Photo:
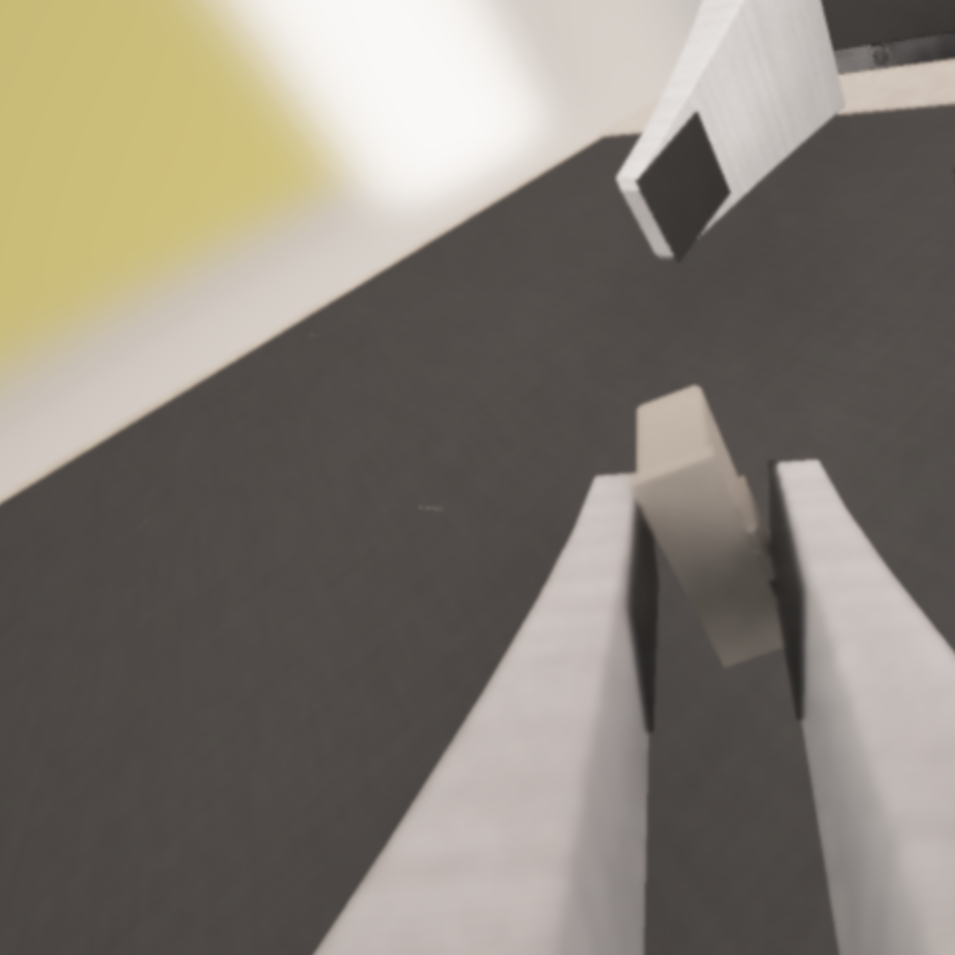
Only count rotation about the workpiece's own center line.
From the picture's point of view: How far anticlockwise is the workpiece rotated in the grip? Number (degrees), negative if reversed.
16.8

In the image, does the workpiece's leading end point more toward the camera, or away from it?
away

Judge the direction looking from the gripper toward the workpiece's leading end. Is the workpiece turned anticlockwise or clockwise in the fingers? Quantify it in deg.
16.8° anticlockwise

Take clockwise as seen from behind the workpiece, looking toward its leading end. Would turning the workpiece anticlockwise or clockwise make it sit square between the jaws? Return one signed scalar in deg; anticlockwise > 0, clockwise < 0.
-16.8

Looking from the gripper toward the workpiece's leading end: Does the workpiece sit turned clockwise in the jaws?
no
